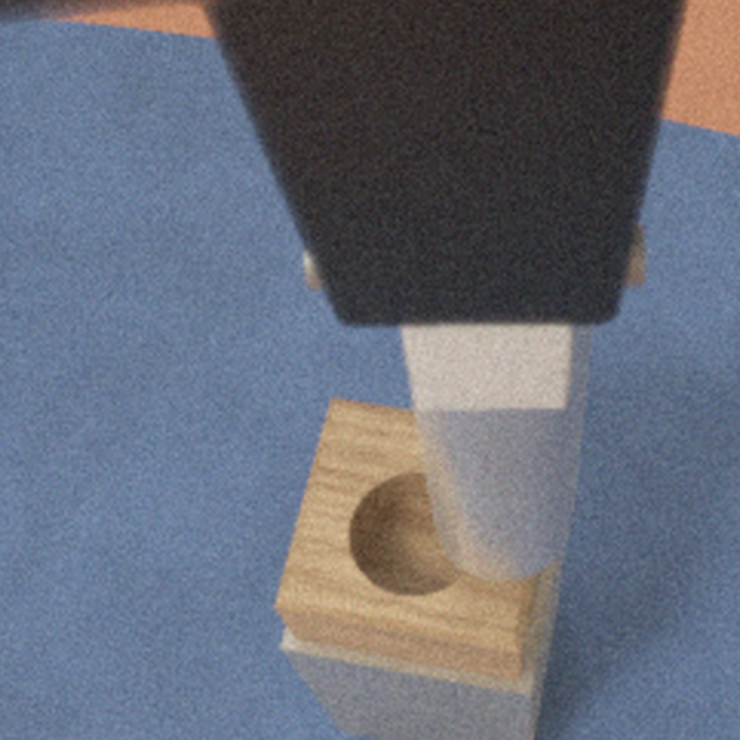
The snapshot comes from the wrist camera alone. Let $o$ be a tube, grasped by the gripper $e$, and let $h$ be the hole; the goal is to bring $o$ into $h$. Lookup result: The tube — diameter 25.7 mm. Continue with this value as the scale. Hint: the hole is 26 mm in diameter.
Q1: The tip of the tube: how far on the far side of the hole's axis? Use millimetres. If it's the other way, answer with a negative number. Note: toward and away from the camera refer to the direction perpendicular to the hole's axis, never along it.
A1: -3
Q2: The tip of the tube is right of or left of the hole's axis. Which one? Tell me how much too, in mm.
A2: 17 mm right
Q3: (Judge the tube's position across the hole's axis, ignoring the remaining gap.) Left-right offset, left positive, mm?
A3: -17 mm
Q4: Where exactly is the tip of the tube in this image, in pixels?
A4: (503, 516)
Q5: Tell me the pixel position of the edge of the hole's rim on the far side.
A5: (407, 473)
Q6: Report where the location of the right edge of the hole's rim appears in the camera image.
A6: (479, 524)
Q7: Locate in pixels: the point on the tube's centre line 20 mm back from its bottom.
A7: (501, 471)
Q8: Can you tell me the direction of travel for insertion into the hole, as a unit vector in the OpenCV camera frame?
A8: [-0.02, 0.41, 0.91]
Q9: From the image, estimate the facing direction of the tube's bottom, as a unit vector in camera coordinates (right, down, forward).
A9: [-0.02, 0.41, 0.91]
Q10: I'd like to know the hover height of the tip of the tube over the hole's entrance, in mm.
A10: 11
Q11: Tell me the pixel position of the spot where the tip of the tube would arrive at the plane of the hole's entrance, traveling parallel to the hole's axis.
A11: (504, 537)
